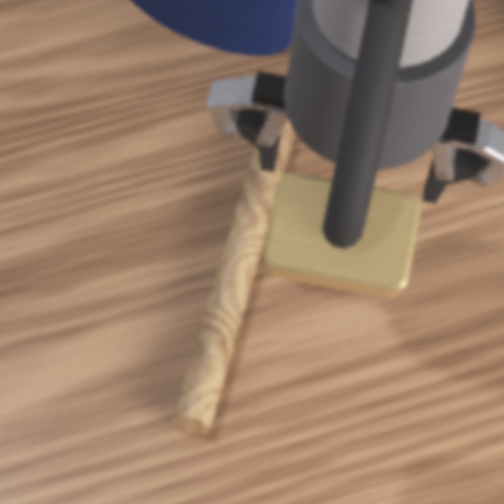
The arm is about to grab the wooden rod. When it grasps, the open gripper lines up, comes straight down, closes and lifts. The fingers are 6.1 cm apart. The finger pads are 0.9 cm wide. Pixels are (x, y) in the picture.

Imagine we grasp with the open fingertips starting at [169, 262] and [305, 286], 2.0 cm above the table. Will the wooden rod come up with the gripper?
No.
